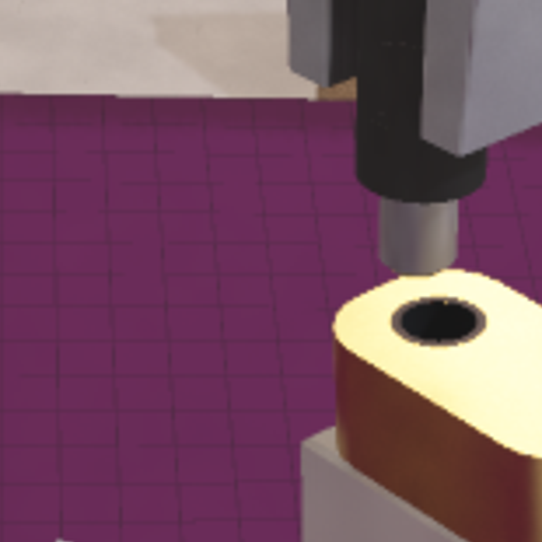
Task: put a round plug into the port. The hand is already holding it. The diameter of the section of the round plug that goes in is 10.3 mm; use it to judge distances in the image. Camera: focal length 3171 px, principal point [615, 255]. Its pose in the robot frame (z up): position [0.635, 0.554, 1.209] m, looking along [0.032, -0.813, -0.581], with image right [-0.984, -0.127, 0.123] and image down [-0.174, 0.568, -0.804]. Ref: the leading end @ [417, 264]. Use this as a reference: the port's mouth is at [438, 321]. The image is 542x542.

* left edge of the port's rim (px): [399, 321]
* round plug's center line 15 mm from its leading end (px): [420, 165]
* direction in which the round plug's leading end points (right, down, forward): [-0.06, 0.87, 0.49]
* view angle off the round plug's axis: 60°
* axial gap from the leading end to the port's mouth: 11.7 mm
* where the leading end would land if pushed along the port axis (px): [417, 339]
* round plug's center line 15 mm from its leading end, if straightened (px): [417, 166]
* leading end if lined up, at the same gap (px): [439, 247]
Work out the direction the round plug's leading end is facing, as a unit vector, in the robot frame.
[-0.07, 0.10, -0.99]
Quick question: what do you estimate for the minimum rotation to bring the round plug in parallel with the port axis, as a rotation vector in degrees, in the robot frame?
[-1, 2, 0]
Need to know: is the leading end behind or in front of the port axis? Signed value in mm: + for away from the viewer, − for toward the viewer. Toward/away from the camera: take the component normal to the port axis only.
-4.6
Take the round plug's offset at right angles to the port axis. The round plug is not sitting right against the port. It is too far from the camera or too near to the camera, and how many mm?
Too near to the camera, by 4.6 mm.
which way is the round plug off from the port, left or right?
left
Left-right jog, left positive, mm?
-3.0 mm
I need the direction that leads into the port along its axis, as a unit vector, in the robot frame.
[-0.10, 0.08, -0.99]
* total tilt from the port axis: 2°
